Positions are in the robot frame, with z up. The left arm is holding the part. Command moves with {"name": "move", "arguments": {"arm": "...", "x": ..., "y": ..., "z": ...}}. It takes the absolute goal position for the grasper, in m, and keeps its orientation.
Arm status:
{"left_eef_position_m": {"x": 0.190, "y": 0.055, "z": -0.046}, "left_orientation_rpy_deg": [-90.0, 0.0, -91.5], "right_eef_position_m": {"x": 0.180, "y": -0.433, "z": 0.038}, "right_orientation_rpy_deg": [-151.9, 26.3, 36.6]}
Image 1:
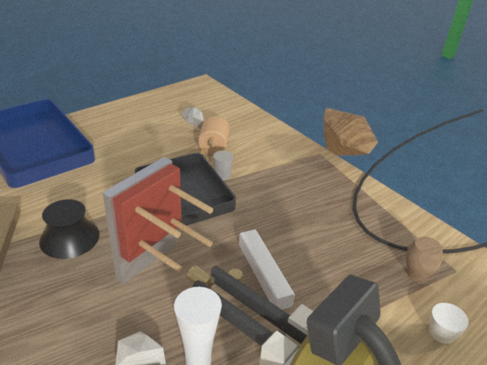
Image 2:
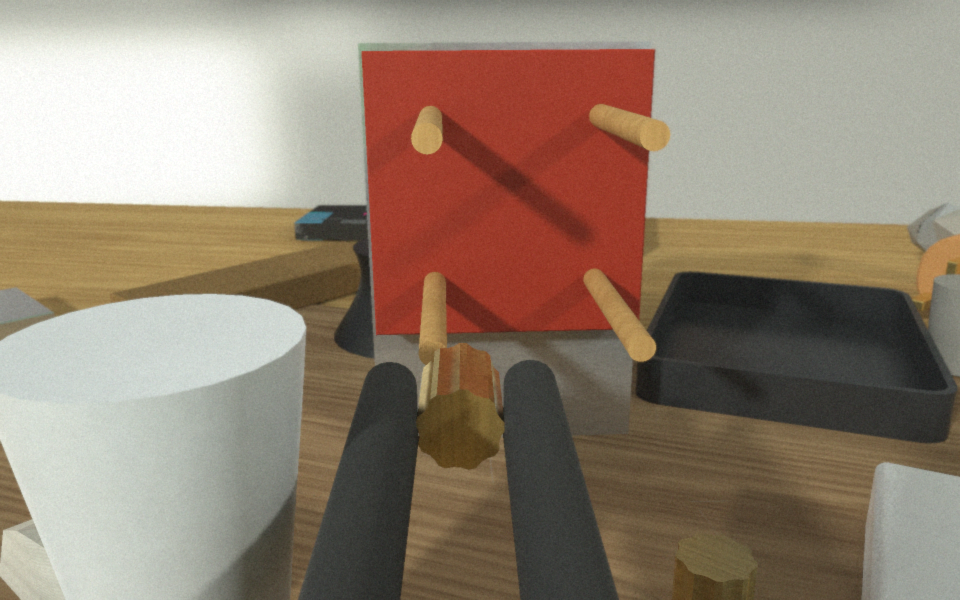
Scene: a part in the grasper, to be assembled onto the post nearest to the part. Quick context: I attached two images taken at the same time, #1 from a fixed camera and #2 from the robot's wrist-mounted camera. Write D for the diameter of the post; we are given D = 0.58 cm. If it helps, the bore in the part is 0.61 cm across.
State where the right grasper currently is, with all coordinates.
{"x": 0.180, "y": -0.433, "z": 0.038}
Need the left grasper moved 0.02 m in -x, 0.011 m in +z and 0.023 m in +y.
{"name": "move", "arguments": {"arm": "left", "x": 0.170, "y": 0.078, "z": -0.035}}
